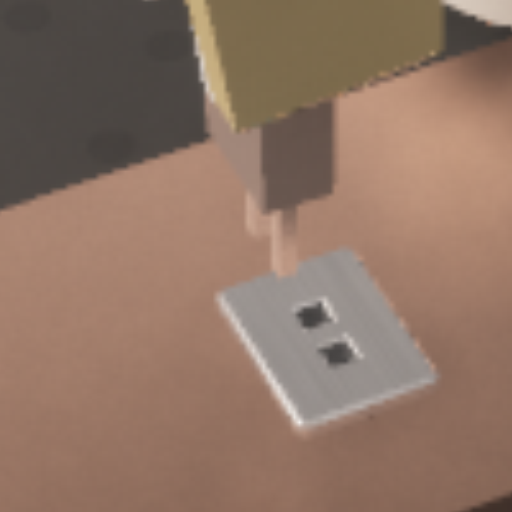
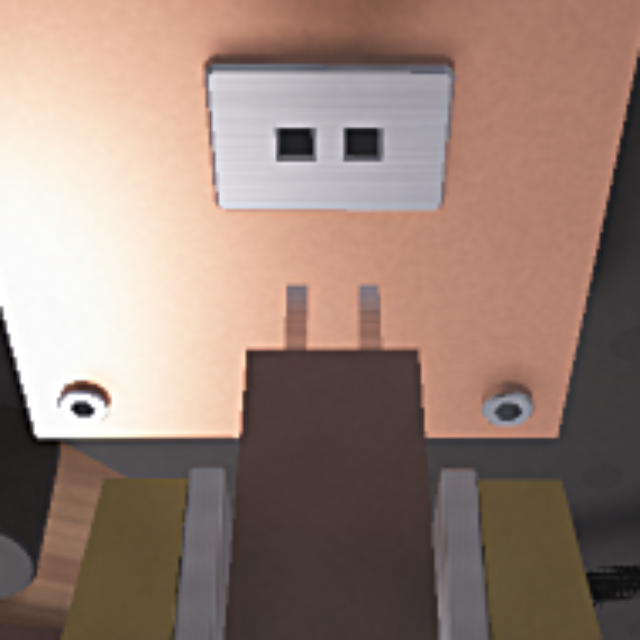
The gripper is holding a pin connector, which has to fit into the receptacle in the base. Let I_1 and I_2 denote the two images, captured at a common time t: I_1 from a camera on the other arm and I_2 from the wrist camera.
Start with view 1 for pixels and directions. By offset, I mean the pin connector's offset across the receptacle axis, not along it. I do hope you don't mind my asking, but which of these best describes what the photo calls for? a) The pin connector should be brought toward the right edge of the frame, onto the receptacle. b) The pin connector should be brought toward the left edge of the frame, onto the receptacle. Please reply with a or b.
a
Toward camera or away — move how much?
2 mm away from the camera.
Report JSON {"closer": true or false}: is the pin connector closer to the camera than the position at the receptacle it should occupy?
{"closer": true}
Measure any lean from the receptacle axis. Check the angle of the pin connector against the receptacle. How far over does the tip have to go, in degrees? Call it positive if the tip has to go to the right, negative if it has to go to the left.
+3°
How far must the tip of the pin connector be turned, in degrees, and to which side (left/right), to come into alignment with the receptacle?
3 degrees, right
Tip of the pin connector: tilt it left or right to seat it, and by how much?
Right by 3°
